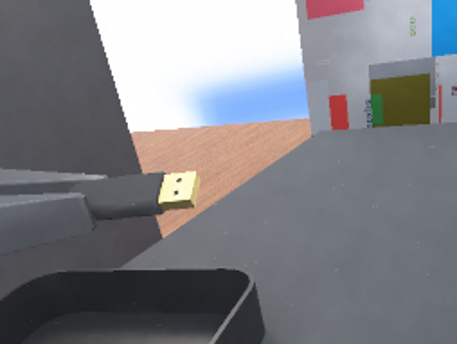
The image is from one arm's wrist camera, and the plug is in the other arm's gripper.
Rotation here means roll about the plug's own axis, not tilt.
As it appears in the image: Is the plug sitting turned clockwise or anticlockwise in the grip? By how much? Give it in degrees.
anticlockwise, 30°
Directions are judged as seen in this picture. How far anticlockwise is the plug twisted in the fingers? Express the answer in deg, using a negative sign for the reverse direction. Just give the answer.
30
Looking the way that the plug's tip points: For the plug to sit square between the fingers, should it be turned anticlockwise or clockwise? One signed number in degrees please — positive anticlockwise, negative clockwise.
30
